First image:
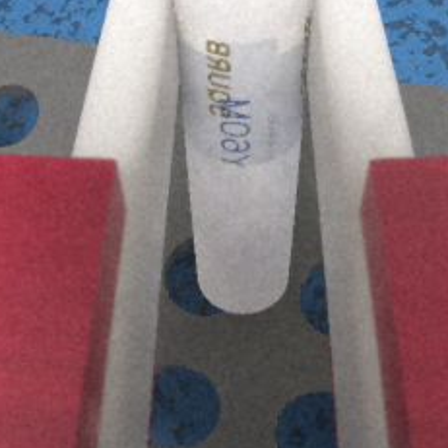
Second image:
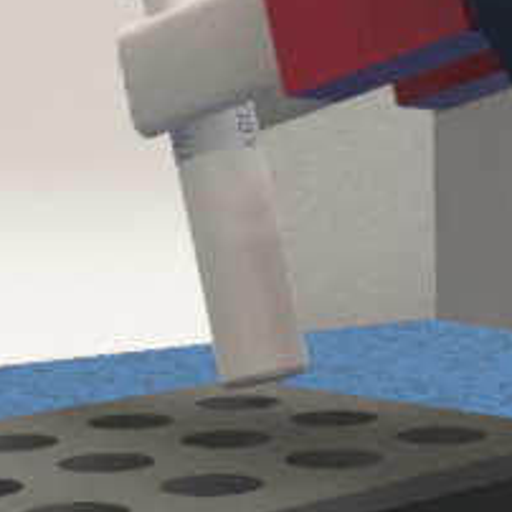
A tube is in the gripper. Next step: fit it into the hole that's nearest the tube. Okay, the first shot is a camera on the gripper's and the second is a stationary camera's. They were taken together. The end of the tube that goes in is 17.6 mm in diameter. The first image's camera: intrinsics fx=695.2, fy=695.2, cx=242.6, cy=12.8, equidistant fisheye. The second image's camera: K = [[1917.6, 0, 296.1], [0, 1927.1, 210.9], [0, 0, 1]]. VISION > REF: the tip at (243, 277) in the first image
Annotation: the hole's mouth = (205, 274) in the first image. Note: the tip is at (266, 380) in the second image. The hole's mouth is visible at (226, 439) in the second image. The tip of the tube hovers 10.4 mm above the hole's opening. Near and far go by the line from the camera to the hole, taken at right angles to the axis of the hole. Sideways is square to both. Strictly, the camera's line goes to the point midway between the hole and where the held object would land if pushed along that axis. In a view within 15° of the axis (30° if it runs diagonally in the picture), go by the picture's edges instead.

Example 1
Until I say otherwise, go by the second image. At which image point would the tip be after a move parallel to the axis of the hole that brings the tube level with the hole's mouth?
(267, 433)

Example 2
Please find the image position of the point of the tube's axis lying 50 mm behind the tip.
(214, 132)

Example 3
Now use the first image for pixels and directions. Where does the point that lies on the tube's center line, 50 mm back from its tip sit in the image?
(243, 93)

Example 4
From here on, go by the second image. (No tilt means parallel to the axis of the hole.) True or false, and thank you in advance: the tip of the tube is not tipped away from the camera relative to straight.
True

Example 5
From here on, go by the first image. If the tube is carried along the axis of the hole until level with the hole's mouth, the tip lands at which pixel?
(246, 289)

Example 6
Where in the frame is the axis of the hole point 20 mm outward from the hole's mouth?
(192, 247)

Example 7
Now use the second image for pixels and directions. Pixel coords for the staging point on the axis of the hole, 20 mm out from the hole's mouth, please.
(223, 335)

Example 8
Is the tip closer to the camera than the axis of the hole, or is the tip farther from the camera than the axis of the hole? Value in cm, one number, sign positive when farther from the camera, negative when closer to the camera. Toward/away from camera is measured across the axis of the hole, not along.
0.5

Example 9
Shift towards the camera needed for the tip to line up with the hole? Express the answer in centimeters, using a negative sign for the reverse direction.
0.5

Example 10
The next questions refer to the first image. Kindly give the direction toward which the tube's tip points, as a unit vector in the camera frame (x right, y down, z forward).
[0.00, 0.80, 0.60]

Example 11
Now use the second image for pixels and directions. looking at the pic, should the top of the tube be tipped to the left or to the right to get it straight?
right

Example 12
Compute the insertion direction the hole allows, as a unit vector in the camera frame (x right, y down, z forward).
[0.02, 1.00, 0.07]

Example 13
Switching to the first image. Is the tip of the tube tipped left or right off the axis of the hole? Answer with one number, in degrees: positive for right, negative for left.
-9

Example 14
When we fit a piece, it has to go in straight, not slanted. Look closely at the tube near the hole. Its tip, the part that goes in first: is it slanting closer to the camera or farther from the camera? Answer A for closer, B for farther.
A

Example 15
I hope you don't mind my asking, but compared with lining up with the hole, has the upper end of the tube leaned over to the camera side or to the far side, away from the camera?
Far side
